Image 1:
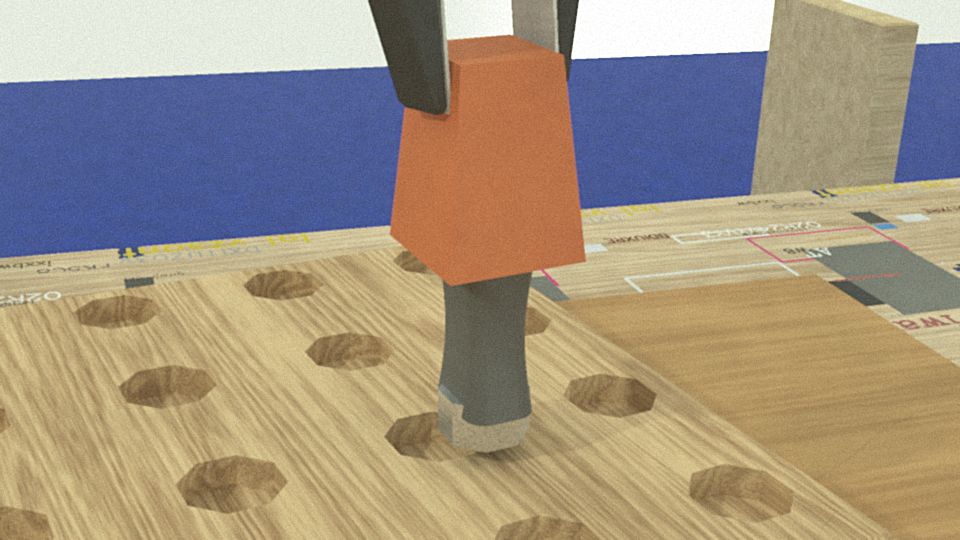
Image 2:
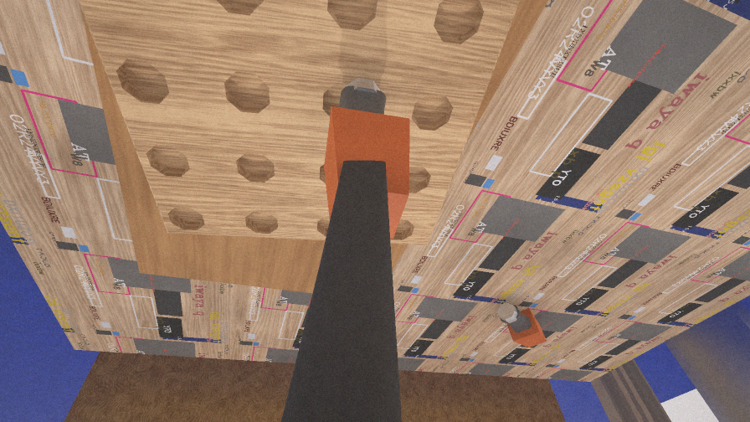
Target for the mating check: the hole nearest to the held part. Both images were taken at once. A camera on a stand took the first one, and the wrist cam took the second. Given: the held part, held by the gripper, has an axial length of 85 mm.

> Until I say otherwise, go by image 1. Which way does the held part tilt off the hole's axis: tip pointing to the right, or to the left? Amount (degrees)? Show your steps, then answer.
Tip at (483, 430)
50 mm back along its center line: (485, 218)
If it were straight, that would be at (492, 218)
The difference has a component of 7.0 px to the left
At about 4.83 px/mm, that's 7.0 / 4.83 = 1.4 mm
Its back end leans asin(1.4 / 50) = 2° that way, so its tip points to the right
Answer: right, 2 degrees

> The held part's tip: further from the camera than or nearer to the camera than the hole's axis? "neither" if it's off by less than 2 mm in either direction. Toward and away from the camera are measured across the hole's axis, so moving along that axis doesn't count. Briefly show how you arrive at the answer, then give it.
Image 1: tip at (483, 430), hole at (435, 435)
Image 2: tip at (362, 95), hole at (343, 103)
Let g be the gap along the axis, d the offset away from image 1's camera, and s the offset to the right in image 1
s ≈ 10.8 mm
In image 1 it looks 1.3 mm out along the axis: 0.87 g + 0.49 d - 0.01 s = 1.3
In image 2 it looks 9.6 mm across the axis (right is positive): -0.83 d + 0.55 s = 9.6
Solving: g = 4.1 mm, d = -4.4 mm
Answer: nearer

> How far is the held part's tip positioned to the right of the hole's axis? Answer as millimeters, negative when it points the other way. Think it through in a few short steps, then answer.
Tip at (483, 430), hole at (435, 435)
Gap along the axis ≈ 4.1 mm
Pushed straight in, it lands at (483, 446)
Its miss has a component of 48.1 px to the right
Scale that way ≈ 4.45 px/mm
Offset = 48.1 / 4.45 = 10.8 mm
Answer: 10.8
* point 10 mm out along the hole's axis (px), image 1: (436, 396)
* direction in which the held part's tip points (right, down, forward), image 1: [0.00, 0.93, 0.37]
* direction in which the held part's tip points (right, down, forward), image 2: [-0.05, -0.71, 0.70]
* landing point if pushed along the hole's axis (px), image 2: (361, 92)

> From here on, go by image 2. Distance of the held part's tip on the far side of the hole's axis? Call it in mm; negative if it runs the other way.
-6.1

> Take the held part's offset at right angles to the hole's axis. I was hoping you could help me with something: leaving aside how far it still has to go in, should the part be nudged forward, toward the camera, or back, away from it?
back
